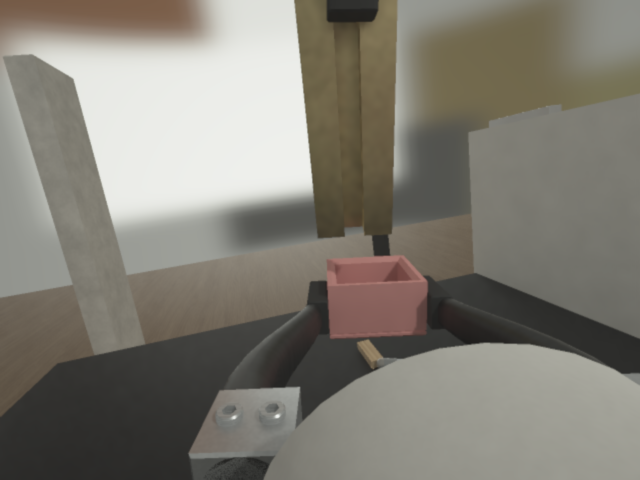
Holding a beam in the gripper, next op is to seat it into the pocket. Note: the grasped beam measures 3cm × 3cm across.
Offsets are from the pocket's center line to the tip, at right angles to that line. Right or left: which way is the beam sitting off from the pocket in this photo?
left

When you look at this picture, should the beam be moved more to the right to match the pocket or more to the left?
right

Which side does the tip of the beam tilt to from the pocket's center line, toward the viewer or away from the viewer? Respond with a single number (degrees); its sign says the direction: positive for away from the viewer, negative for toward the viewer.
16.0

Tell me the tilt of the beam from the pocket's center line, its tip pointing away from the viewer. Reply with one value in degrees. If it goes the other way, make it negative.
16.0

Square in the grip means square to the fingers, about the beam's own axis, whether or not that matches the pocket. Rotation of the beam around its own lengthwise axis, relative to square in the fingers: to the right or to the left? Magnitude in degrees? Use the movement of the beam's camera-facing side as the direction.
2.5° left

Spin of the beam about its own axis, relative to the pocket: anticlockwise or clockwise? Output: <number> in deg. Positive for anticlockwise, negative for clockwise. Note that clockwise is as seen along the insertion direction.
-2.4
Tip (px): (352, 220)
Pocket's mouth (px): (370, 268)
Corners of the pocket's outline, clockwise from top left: (334, 260), (397, 257), (414, 278), (336, 282)
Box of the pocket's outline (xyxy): [334, 257, 414, 282]
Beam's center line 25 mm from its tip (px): (350, 165)
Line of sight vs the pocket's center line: 72.2°
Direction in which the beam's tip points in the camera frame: [0.08, 0.88, 0.47]
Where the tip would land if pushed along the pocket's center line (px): (354, 269)
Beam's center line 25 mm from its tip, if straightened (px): (350, 162)
